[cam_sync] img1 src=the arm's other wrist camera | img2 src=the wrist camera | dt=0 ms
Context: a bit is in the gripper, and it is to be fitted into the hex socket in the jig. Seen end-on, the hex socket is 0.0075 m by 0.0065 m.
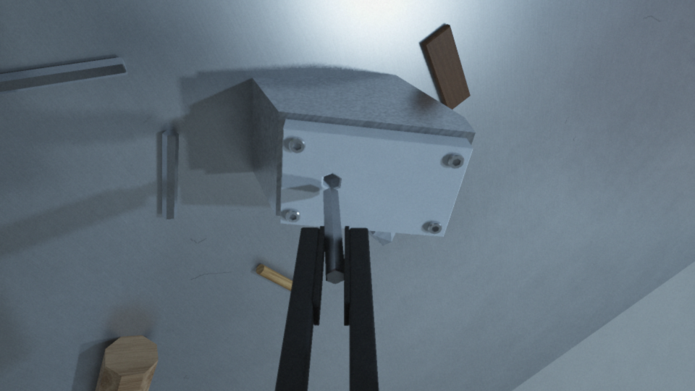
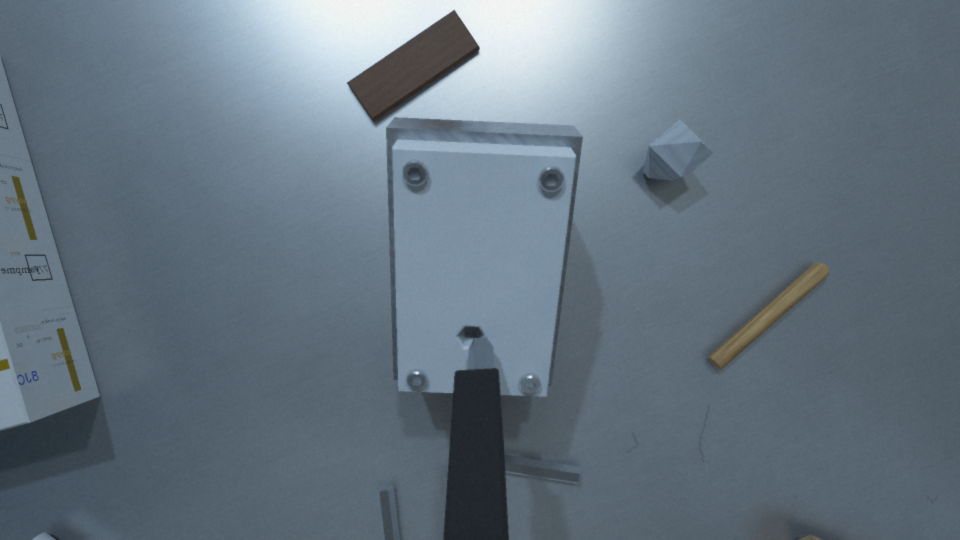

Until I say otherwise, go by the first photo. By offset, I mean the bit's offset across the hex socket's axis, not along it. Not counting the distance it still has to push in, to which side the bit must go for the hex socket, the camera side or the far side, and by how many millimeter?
To the camera side, 3 mm.
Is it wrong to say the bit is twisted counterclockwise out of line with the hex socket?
No
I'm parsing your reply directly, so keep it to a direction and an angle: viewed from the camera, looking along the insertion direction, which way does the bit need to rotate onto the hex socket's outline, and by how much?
clockwise 6.7°
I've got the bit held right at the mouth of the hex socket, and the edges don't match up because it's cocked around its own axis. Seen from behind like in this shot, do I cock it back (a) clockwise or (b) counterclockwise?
a
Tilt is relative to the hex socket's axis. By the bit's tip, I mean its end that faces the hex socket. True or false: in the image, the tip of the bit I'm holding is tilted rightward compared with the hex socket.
False
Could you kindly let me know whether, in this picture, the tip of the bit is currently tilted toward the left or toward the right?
The tip is tilted toward the left.
